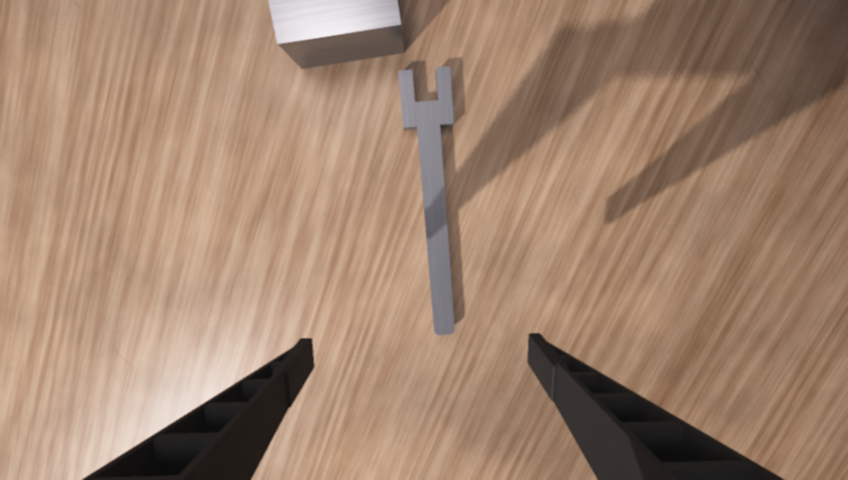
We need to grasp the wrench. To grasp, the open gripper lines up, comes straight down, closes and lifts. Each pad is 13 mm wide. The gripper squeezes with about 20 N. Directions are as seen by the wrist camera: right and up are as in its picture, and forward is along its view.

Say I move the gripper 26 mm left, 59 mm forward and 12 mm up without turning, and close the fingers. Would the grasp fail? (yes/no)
no

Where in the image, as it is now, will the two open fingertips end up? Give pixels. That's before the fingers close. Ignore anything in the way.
[307, 301] and [459, 298]
